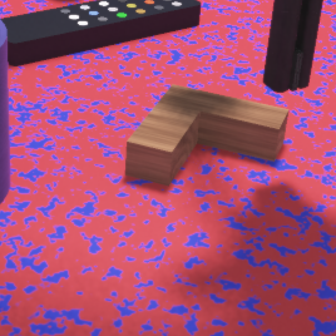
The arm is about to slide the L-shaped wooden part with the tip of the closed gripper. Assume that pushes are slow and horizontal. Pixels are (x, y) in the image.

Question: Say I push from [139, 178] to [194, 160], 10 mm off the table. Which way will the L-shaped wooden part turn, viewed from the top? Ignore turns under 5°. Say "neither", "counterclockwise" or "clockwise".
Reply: counterclockwise

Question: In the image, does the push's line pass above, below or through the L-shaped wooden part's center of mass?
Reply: Below it

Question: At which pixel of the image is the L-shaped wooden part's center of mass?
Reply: [198, 129]

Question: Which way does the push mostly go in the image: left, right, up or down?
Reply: right
